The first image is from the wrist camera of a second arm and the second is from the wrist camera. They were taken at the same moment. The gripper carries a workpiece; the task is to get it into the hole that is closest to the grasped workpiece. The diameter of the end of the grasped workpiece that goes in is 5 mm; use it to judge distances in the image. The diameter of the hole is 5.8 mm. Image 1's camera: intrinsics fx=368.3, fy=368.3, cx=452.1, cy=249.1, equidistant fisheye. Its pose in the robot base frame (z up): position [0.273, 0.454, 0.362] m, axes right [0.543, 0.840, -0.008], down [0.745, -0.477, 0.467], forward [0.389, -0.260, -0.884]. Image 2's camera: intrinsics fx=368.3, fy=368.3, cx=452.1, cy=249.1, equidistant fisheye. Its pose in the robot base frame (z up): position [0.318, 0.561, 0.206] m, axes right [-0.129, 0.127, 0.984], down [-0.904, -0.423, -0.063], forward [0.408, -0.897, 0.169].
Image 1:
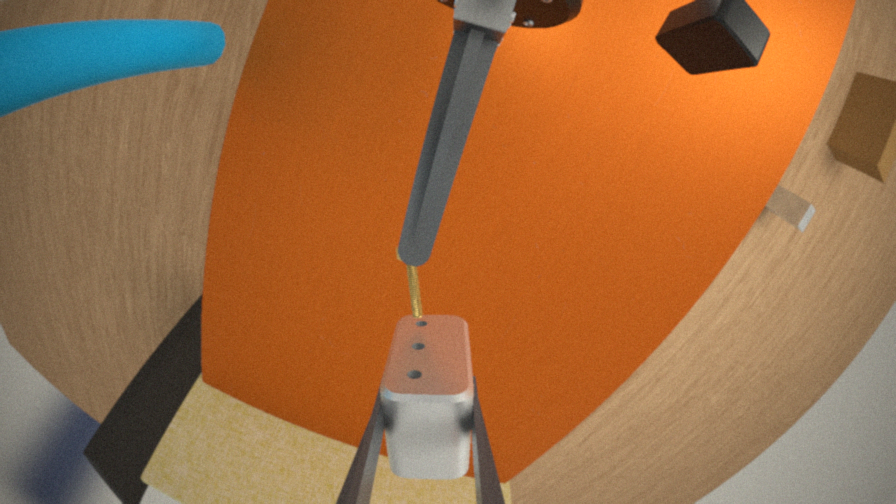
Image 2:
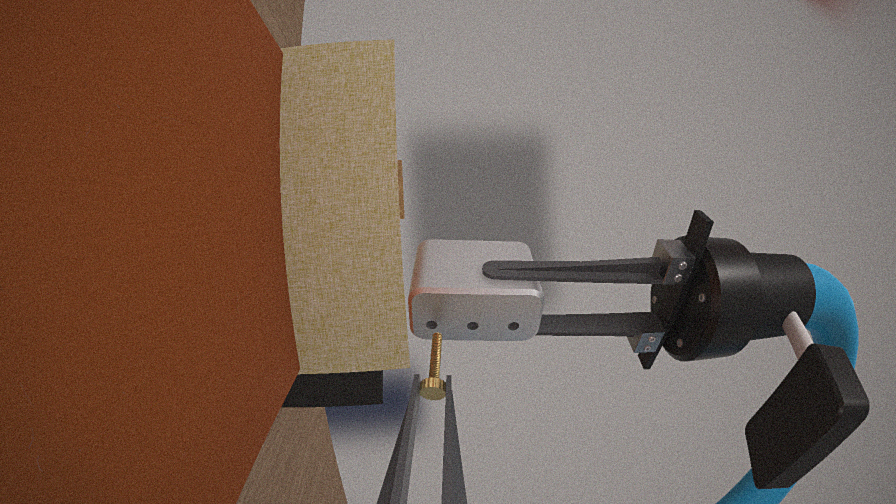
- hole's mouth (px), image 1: [421, 323]
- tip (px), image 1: [417, 315]
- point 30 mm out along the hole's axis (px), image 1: [420, 265]
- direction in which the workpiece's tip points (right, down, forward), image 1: [0.08, 0.96, 0.27]
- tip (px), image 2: [437, 335]
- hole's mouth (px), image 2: [431, 324]
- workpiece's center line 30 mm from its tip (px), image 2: [433, 386]
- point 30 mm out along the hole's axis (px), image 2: [427, 370]
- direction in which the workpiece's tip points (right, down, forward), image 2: [0.03, -0.60, 0.80]
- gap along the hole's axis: 6 mm
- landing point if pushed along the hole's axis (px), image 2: [437, 327]
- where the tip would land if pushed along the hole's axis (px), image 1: [418, 326]
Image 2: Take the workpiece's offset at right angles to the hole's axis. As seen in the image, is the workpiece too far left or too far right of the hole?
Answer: Too far right
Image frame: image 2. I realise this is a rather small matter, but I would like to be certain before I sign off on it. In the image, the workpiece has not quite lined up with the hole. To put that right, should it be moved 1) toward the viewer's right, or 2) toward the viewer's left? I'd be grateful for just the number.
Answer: 2
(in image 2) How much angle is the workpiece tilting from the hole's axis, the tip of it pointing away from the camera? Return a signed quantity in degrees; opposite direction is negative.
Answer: -6
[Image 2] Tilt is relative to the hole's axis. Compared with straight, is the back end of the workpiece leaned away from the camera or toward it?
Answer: Away from the camera
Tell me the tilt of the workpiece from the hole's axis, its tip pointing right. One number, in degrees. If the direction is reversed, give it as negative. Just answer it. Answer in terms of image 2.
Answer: 1
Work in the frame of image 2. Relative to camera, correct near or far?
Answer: Near
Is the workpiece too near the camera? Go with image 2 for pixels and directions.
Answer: No
